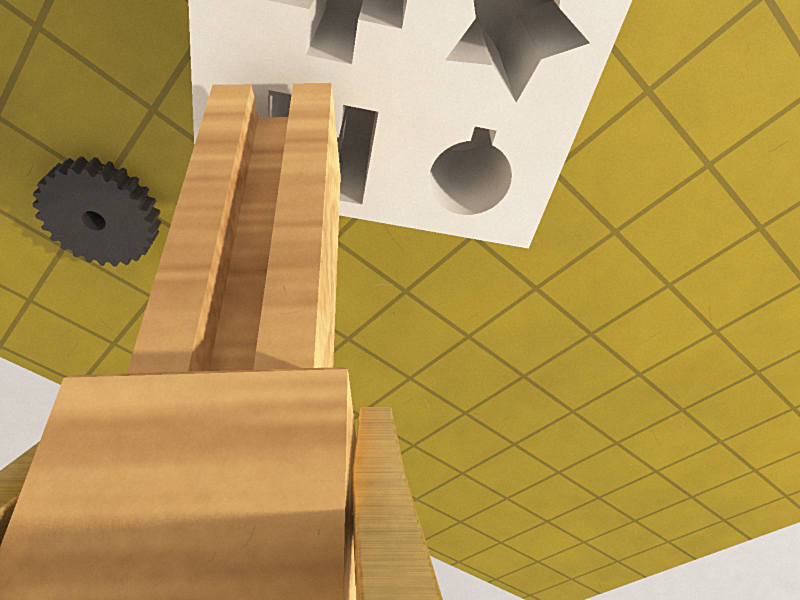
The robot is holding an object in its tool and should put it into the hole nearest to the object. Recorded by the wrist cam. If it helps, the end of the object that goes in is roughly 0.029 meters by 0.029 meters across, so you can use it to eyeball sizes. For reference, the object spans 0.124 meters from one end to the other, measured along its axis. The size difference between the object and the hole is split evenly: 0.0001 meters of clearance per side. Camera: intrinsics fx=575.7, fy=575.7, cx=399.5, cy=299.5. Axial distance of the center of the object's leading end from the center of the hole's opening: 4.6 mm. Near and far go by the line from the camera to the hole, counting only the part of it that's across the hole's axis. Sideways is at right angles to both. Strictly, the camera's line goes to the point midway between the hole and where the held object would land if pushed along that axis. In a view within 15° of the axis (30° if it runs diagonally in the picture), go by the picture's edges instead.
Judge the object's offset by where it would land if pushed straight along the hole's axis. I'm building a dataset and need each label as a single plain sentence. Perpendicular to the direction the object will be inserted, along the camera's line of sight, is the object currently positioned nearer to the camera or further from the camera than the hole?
It is positioned nearer to the camera.
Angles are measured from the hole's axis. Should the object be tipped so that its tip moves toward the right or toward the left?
Its tip should move toward the right.
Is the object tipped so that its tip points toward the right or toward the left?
Its tip points toward the left.
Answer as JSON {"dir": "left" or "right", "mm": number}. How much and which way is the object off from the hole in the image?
{"dir": "left", "mm": 11}
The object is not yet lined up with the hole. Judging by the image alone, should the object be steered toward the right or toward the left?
Toward the right
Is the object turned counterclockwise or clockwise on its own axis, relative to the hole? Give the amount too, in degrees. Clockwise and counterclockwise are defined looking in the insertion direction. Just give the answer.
counterclockwise, 10.9 degrees
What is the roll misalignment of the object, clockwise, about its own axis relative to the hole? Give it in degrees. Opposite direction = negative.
-10.9
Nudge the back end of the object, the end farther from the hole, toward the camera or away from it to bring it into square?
Toward the camera
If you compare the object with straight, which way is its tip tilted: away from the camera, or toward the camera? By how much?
Toward the camera, 8.8 degrees
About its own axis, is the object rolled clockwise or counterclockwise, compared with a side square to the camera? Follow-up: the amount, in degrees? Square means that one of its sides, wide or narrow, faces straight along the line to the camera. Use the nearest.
counterclockwise, 15.6 degrees
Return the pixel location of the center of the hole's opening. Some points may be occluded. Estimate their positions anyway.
(318, 151)
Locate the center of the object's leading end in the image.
(281, 131)
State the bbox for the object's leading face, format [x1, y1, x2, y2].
[221, 84, 336, 172]
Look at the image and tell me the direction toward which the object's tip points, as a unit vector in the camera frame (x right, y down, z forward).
[-0.04, -0.78, 0.62]
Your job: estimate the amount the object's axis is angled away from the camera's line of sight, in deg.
36.0 degrees
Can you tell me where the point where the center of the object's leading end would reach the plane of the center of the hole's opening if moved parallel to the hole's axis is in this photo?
(284, 124)
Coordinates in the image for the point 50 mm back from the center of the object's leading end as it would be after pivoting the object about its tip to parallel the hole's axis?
(238, 238)
